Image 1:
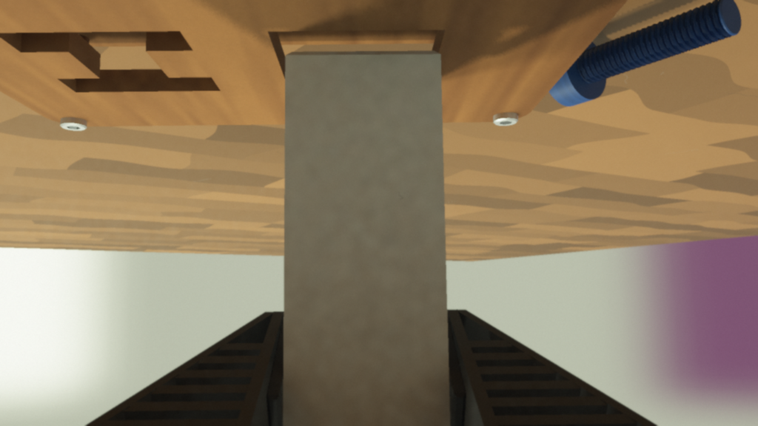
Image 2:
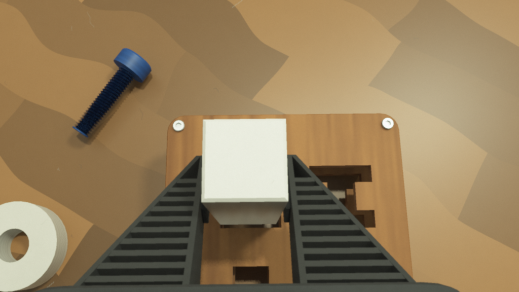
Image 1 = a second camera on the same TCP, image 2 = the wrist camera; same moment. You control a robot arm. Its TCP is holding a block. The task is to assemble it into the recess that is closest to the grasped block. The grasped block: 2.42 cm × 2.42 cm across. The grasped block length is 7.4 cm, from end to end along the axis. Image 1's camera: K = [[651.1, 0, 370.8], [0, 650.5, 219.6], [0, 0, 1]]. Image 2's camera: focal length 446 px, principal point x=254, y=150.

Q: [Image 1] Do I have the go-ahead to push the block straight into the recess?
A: Yes. It's lined up and straight, so guide it straight in.
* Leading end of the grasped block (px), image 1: x=363, y=75
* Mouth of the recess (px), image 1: x=357, y=63
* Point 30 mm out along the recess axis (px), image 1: x=359, y=233
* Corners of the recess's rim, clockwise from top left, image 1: x=267, y=31, x=445, y=29, x=428, y=87, x=288, y=89
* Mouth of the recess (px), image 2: x=250, y=197
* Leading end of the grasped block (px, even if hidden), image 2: x=248, y=197
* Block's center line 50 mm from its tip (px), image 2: x=246, y=175
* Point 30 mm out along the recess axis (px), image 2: x=249, y=185
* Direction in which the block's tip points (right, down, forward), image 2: [0.00, 0.25, 0.97]
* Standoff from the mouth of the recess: 2.4 mm
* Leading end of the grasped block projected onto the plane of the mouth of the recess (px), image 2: x=248, y=197
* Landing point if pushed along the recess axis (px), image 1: x=363, y=62
